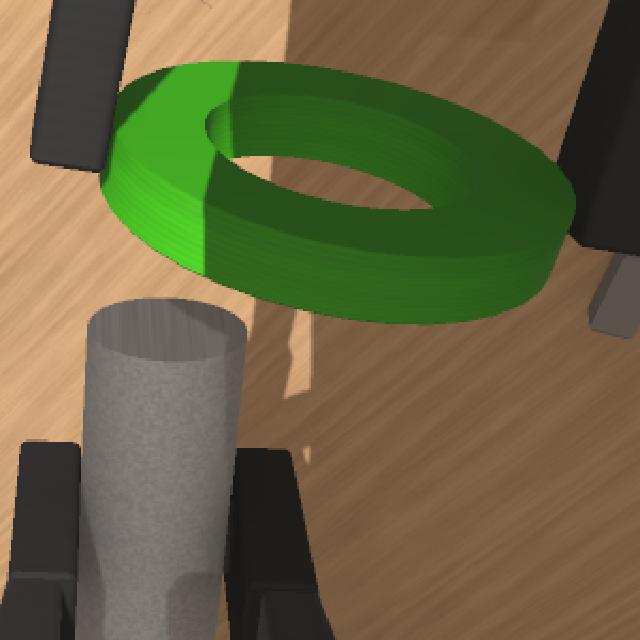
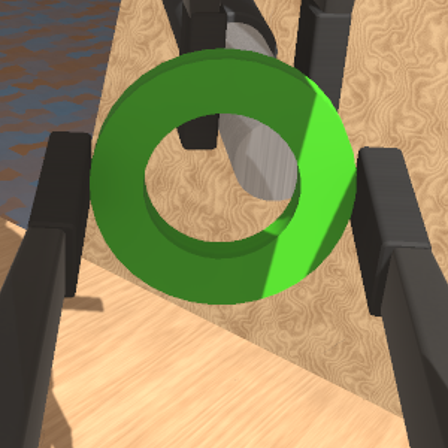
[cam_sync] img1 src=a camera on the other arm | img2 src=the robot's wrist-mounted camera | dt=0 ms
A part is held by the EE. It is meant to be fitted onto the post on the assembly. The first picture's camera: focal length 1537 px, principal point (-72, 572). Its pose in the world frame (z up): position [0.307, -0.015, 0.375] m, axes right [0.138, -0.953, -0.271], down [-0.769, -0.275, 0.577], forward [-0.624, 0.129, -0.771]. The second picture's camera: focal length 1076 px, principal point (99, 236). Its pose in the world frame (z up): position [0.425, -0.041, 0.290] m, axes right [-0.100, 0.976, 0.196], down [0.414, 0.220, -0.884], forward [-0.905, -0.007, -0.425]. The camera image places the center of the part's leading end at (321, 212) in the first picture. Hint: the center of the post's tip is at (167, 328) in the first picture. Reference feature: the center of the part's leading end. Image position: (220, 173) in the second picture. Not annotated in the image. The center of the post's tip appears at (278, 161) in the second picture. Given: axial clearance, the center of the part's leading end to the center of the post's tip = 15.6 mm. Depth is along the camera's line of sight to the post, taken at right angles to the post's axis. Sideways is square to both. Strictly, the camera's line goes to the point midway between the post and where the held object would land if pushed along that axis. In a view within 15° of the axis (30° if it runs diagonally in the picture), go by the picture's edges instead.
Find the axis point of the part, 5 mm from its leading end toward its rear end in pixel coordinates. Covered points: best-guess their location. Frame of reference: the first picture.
(334, 166)

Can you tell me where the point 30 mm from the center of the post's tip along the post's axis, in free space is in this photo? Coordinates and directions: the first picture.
(188, 54)

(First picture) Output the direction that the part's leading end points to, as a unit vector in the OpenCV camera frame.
[-0.11, 0.78, 0.62]

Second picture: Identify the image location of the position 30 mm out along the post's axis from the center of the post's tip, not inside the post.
(314, 238)

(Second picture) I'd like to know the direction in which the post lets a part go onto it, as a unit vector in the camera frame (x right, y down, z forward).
[-0.06, -0.51, 0.86]

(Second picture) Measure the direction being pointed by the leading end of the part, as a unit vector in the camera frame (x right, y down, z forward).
[0.08, -0.42, 0.90]

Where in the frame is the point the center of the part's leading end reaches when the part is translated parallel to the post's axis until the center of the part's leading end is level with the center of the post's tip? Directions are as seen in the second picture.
(207, 137)

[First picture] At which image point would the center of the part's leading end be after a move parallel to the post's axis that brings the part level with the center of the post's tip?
(303, 351)

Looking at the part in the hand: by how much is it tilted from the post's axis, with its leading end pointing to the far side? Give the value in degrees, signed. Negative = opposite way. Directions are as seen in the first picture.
4

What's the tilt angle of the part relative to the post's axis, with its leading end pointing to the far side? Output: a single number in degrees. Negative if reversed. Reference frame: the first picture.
4

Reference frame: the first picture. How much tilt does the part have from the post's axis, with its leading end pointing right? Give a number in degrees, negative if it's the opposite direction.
-8

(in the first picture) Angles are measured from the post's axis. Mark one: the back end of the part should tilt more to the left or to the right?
left

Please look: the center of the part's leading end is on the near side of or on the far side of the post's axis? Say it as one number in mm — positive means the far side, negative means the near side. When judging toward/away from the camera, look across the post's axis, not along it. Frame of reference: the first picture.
-3.7
